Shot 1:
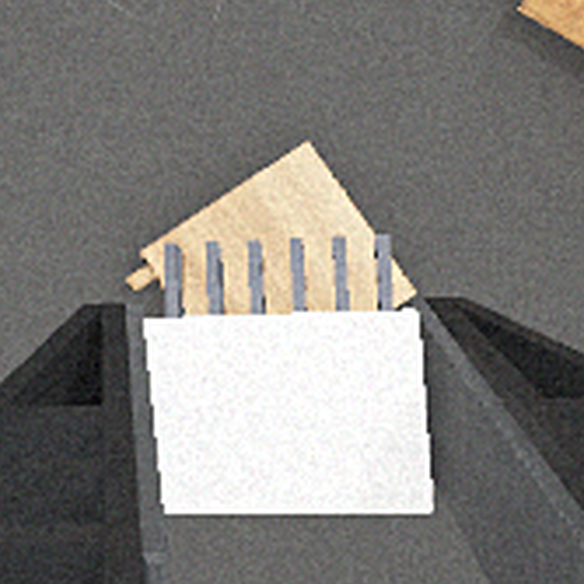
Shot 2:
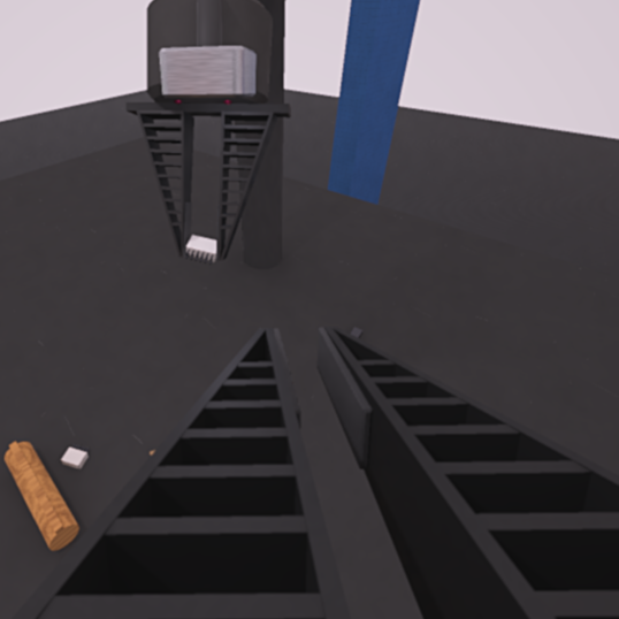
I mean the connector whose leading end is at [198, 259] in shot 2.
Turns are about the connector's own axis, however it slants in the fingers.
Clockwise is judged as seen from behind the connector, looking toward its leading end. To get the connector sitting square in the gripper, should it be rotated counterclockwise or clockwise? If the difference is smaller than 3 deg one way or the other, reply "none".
Clockwise
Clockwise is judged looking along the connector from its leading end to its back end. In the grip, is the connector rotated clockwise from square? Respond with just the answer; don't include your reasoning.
Yes
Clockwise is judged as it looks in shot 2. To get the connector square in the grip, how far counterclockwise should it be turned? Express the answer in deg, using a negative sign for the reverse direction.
+10
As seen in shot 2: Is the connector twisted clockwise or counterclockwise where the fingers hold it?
Clockwise
